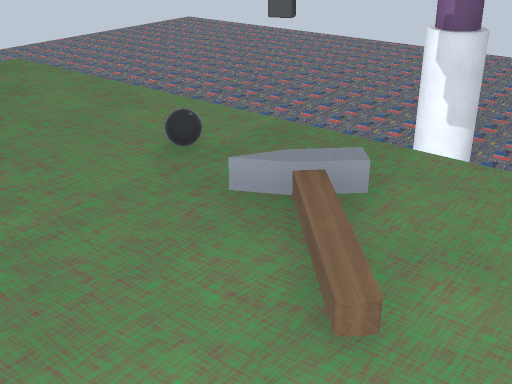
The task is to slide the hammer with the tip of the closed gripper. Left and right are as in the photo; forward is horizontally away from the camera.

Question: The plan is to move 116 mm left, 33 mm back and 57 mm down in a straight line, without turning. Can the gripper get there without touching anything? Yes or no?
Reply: Yes
